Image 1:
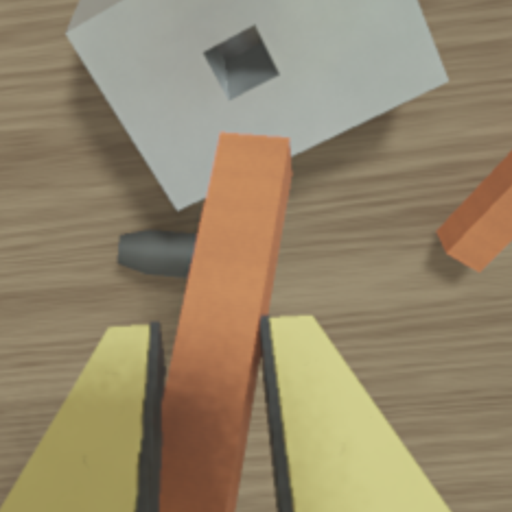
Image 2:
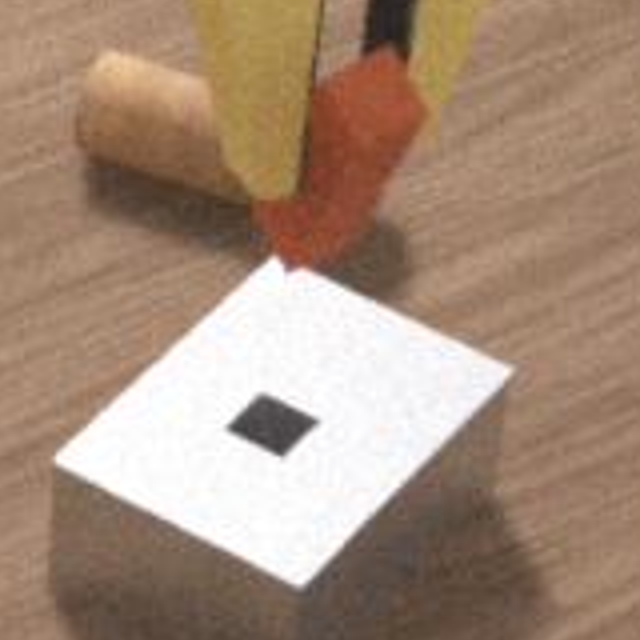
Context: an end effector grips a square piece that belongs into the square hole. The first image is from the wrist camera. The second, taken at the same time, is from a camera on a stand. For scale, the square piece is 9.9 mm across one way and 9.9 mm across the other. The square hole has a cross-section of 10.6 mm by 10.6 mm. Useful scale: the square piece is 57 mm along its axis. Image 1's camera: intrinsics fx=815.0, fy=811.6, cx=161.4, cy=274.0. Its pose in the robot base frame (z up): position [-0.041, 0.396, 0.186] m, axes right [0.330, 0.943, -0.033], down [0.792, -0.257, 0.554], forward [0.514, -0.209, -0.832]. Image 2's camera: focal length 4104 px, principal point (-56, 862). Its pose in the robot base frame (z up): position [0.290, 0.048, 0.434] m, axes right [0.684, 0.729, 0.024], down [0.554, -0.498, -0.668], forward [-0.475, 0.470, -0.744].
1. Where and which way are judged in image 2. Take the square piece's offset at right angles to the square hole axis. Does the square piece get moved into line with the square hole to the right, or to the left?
left
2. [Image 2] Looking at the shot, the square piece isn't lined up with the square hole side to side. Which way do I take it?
Left
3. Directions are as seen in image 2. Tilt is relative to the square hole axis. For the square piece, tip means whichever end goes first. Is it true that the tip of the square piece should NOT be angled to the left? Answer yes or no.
yes
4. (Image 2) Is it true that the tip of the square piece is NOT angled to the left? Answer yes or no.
no
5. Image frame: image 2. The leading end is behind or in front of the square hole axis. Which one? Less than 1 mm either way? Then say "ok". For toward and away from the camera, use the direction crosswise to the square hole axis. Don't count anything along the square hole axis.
ok
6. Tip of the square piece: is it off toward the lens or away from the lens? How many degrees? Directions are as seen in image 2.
Away from the lens, 33.6°
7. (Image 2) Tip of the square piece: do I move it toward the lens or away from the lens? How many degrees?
Toward the lens, 33.6°
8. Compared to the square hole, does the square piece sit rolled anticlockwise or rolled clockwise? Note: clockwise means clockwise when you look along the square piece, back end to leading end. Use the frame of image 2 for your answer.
Clockwise
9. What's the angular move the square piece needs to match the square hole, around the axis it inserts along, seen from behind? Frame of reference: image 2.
23.9 degrees counterclockwise
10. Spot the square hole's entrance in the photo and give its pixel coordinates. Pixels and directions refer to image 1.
(241, 63)
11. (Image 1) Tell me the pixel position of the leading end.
(256, 154)
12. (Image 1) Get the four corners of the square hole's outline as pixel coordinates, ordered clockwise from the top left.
(202, 52), (255, 24), (280, 74), (228, 101)
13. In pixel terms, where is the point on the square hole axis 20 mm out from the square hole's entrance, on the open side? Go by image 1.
(247, 105)
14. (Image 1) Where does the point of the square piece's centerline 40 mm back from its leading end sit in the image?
(206, 419)
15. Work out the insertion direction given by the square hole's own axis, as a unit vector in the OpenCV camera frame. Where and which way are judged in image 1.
[0.03, -0.55, 0.83]
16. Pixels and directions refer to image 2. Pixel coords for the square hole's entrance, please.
(272, 425)
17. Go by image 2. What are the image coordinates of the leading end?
(300, 229)
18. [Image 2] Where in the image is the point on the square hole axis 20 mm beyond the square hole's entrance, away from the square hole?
(283, 317)
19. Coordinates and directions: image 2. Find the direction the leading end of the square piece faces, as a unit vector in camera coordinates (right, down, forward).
[-0.07, 0.13, 0.99]
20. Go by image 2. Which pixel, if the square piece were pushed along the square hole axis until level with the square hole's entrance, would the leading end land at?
(278, 428)
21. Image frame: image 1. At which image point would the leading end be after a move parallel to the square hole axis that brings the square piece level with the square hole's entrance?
(244, 68)
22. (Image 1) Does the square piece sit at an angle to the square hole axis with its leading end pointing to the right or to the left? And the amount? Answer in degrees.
Right, 16.0°
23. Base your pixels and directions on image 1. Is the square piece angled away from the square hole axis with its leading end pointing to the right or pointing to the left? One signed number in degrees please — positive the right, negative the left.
16.0
